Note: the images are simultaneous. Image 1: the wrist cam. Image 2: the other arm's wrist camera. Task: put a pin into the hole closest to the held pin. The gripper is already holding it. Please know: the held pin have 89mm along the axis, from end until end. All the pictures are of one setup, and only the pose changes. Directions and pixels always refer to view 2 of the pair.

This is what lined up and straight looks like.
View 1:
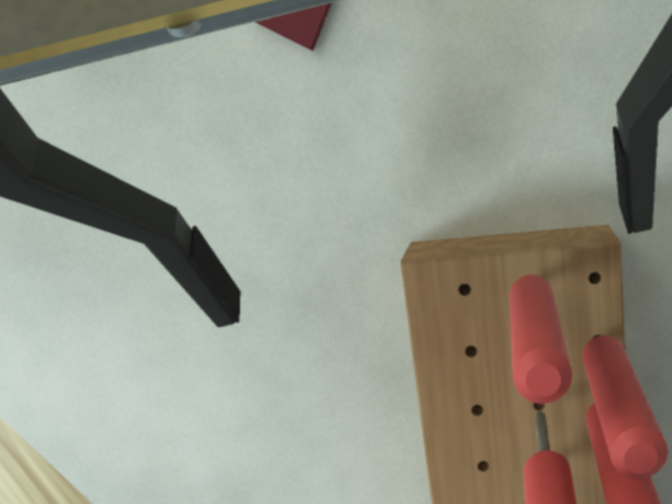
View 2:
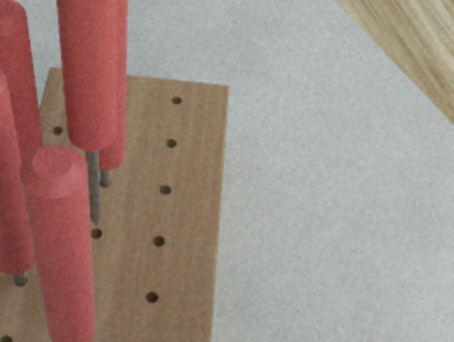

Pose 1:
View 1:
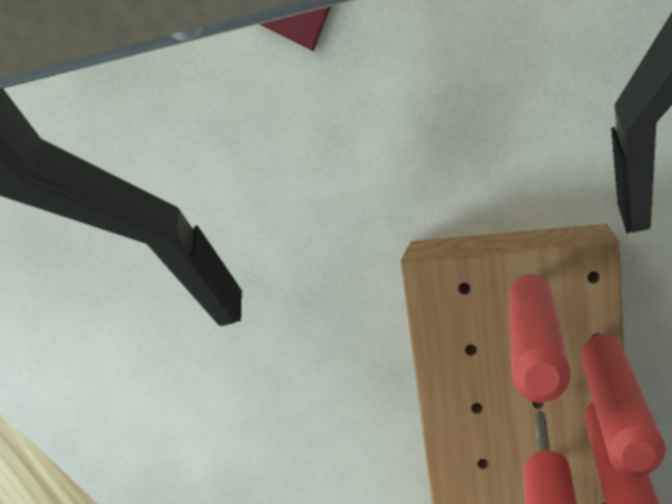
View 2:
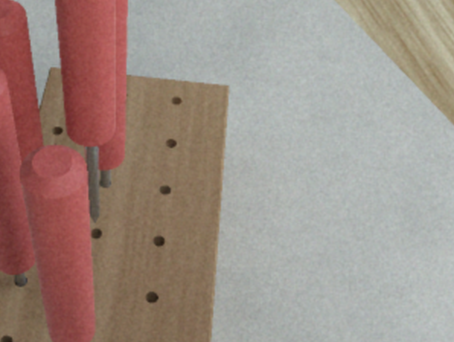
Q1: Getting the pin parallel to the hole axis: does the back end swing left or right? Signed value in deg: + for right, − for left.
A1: 0
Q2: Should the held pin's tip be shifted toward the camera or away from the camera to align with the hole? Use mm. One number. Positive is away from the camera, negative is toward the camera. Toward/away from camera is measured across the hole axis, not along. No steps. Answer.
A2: 0
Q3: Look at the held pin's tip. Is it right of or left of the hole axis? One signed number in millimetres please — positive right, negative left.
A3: 0
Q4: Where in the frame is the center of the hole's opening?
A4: [96, 233]
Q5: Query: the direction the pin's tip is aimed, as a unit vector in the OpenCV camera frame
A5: [-0.01, 0.55, 0.84]
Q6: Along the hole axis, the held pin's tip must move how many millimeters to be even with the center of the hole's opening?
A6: 5 mm

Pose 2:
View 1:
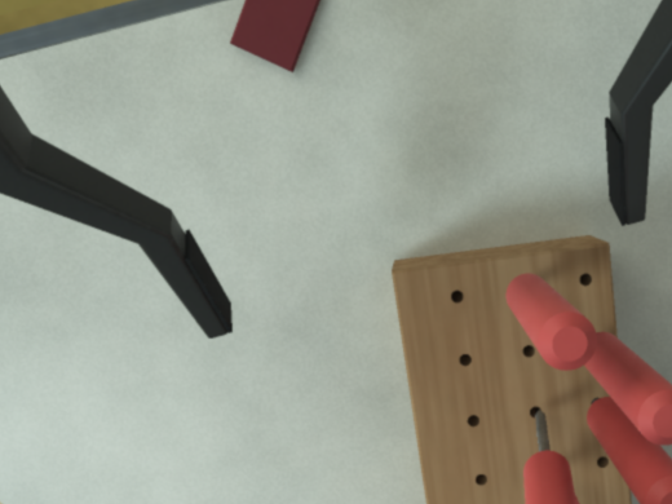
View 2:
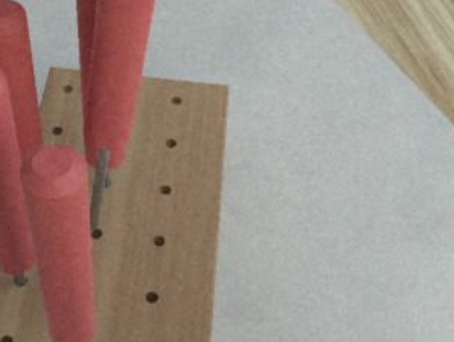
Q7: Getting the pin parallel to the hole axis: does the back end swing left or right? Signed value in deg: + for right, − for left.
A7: -7
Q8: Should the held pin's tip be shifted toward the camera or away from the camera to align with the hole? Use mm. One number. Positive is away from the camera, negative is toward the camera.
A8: 0
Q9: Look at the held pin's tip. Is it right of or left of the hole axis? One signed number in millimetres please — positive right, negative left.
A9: -1
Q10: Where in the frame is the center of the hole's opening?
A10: [96, 233]
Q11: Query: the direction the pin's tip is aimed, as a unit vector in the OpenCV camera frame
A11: [-0.12, 0.61, 0.78]
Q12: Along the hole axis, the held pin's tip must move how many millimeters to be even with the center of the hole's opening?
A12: 1 mm

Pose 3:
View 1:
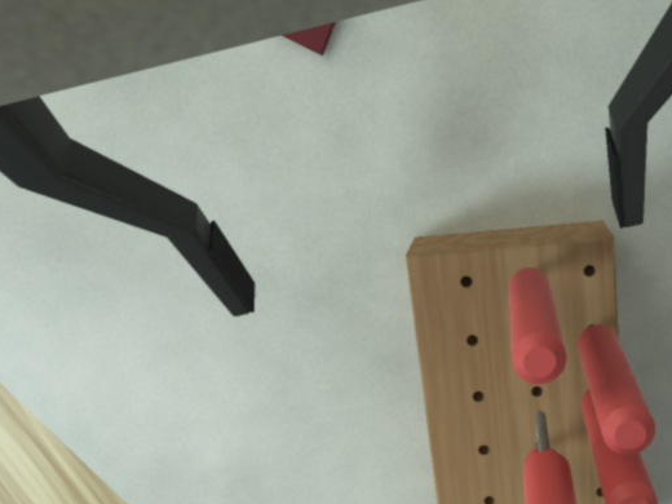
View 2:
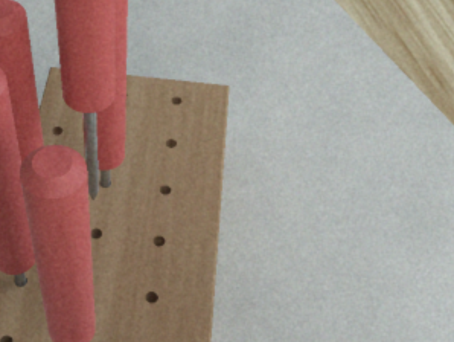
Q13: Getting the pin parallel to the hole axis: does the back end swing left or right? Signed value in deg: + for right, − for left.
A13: 0
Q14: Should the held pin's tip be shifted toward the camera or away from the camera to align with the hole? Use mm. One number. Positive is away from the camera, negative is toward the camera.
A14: +1
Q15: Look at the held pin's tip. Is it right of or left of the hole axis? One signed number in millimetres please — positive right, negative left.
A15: 0
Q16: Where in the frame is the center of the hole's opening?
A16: [96, 233]
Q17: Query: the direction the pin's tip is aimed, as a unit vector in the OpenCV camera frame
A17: [-0.01, 0.55, 0.83]
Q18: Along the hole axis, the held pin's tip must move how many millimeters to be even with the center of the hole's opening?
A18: 15 mm
